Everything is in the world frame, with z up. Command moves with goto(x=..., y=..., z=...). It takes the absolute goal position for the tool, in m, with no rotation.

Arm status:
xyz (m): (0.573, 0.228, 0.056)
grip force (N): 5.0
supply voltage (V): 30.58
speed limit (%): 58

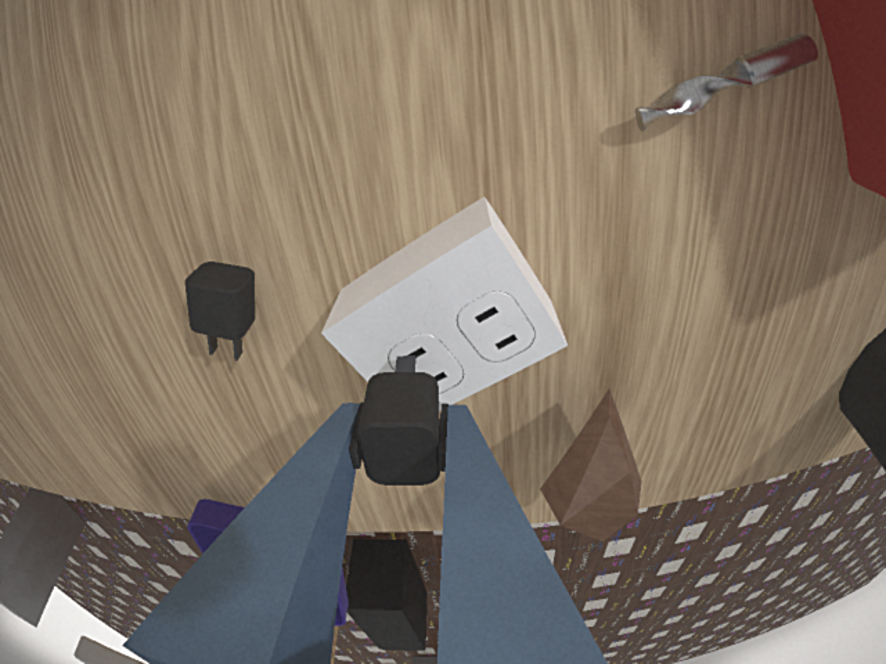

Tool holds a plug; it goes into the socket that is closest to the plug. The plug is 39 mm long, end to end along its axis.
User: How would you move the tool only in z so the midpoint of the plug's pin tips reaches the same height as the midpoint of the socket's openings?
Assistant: goto(x=0.573, y=0.228, z=0.053)
